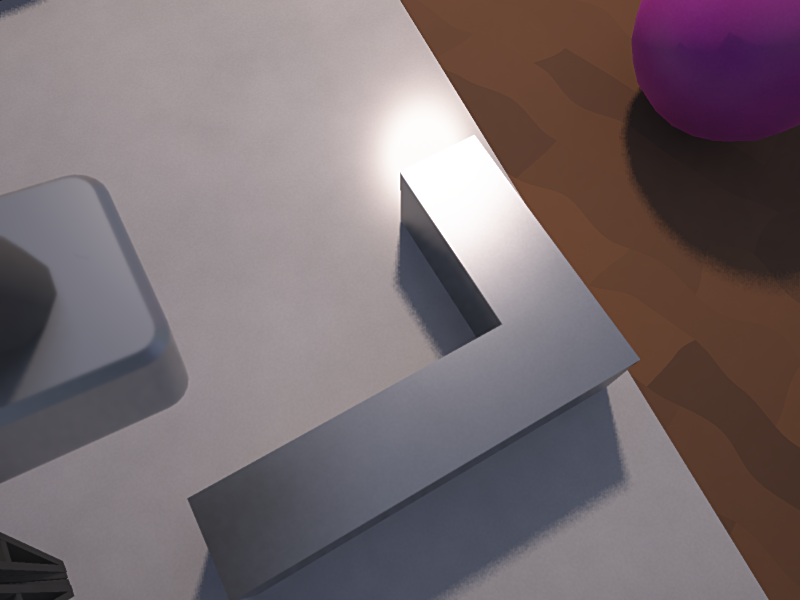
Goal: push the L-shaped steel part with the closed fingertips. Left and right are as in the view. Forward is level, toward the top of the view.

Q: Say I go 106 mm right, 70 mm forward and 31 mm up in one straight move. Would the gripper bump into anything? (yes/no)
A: yes
